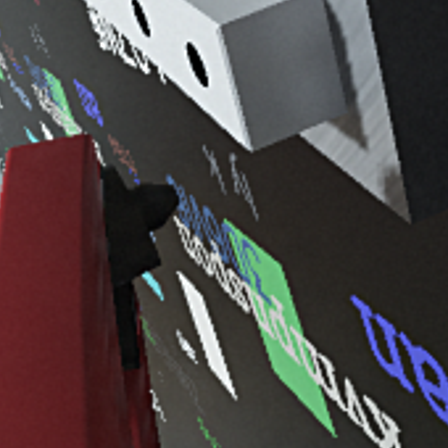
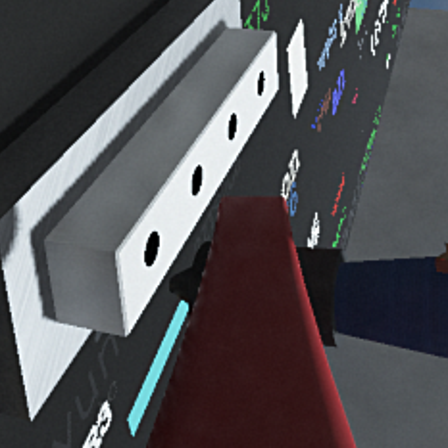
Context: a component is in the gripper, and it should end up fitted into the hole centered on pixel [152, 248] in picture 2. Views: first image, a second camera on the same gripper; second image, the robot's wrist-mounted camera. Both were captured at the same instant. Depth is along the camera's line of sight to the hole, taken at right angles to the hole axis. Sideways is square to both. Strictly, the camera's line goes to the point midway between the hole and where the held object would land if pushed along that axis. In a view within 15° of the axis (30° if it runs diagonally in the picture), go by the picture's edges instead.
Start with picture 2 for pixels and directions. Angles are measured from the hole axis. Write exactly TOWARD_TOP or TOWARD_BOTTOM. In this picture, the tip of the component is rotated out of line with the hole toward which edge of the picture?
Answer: TOWARD_BOTTOM
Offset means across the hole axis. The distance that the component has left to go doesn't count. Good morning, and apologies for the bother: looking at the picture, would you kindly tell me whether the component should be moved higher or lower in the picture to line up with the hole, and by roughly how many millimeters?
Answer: Higher, by 5 mm
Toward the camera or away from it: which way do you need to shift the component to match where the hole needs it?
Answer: Away
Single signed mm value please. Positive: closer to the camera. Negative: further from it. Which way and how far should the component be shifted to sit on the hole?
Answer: -17
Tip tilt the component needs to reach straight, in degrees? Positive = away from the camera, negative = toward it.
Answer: -2.6°
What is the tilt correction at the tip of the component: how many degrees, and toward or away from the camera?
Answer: 2.6° toward the camera
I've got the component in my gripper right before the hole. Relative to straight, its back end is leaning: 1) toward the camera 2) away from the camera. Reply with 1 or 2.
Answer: 1
